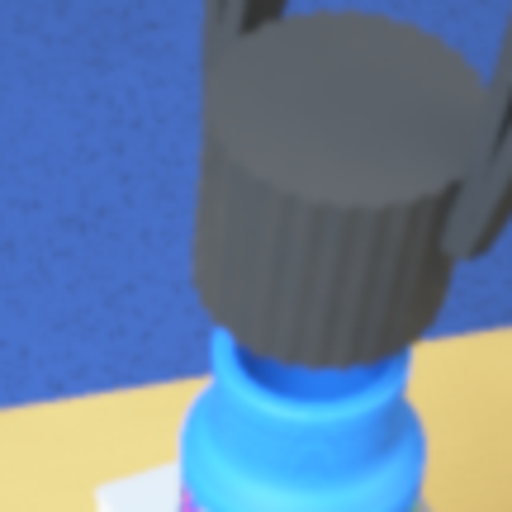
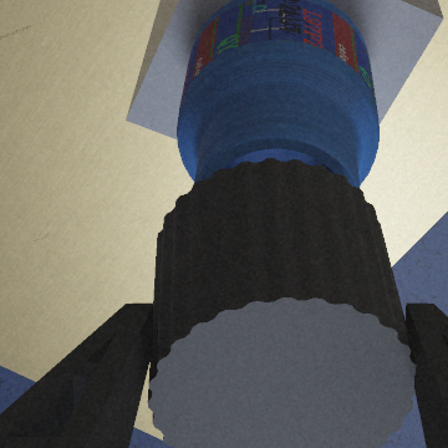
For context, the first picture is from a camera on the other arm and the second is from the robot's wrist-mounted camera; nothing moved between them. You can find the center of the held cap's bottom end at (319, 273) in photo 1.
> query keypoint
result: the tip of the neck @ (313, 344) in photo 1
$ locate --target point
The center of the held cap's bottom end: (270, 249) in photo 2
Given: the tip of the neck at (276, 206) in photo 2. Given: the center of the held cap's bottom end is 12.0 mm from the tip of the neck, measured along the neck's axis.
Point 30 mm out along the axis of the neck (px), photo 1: (330, 169)
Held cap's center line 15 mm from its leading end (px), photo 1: (334, 189)
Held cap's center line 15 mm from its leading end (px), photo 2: (277, 320)
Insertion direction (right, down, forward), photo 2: [0.00, -0.50, 0.87]
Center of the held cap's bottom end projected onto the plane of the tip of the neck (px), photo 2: (271, 202)
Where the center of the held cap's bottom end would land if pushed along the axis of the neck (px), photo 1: (312, 338)

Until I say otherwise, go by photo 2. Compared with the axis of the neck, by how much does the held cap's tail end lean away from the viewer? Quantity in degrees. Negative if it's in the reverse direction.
1

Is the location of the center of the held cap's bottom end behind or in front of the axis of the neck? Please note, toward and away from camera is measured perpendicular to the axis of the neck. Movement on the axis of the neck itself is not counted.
In front

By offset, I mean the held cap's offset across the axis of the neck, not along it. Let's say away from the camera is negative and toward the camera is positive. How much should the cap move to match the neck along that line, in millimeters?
-0.8 mm

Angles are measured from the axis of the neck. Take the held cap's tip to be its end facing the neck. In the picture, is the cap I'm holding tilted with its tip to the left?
Yes

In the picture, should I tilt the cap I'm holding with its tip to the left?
No
